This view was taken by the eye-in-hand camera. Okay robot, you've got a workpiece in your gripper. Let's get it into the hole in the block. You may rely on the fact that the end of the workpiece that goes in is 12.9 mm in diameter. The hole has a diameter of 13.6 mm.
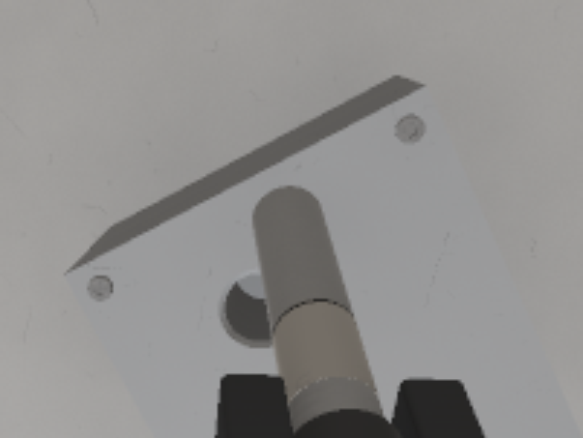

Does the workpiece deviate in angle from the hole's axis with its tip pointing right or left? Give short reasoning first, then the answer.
Tip at [286, 215]
50 mm back along its center line: [324, 375]
If it were straight, that would be at [284, 276]
The difference has a component of 46.4 px right
At about 7.18 px/mm, that's 46.4 / 7.18 = 6.5 mm
Its rear end leans asin(6.5 / 50) = 7° that way, so its tip points left
Answer: left
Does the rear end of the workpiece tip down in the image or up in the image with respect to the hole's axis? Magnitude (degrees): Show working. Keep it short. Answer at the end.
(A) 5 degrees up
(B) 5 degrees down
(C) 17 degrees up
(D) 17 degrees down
Tip at [286, 215]
50 mm back along its center line: [324, 375]
If it were straight, that would be at [284, 276]
The difference has a component of 102.8 px down in the image
At about 6.84 px/mm, that's 102.8 / 6.84 = 15.0 mm
Its rear end leans asin(15.0 / 50) = 17° that way, so its tip points up in the image
Answer: D
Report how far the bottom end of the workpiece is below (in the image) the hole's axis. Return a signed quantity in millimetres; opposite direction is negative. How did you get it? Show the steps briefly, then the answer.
Tip at [286, 215], hole at [259, 309]
Gap along the axis ≈ 2.0 mm
Pushed straight in, it lands at [286, 214]
Its miss has a component of 96.0 px up in the image
Scale that way ≈ 5.2 px/mm
Offset = 96.0 / 5.2 = 18.5 mm
Answer: -18.5
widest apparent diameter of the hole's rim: 71 px
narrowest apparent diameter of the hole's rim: 68 px
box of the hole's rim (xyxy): [224, 274, 295, 342]
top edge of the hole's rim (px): [261, 274]
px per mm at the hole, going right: 5.2
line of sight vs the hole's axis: 15 degrees
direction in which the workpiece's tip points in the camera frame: [0.02, -0.61, 0.80]
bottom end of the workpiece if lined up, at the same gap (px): [259, 311]
